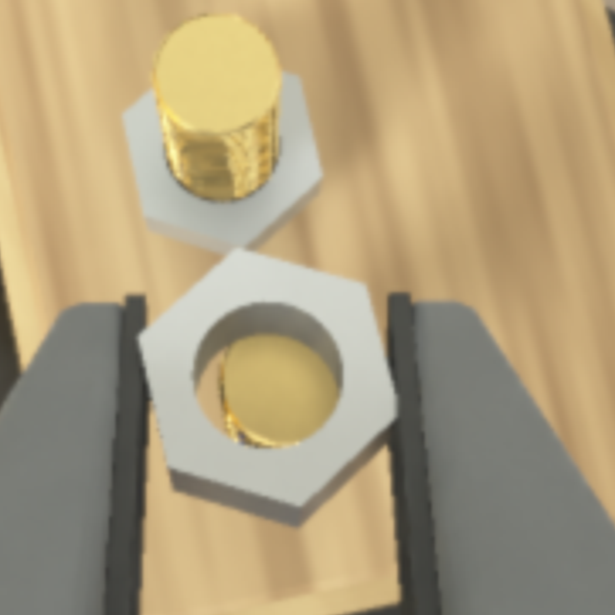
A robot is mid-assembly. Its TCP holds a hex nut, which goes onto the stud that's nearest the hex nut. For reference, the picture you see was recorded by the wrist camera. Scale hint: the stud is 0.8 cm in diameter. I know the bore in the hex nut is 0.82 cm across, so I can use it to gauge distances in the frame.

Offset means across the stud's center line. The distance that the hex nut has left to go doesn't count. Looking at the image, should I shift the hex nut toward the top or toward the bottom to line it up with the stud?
Shift it toward the top of the image.
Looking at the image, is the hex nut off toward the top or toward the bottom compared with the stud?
It's off toward the bottom of the image.
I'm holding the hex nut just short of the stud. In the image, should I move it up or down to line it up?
up
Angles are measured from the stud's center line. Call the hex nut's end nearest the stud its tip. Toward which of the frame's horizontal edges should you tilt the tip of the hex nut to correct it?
Toward the top edge
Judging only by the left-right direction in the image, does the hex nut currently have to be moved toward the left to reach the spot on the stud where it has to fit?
No
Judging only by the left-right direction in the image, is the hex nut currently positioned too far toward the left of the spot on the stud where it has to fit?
Yes
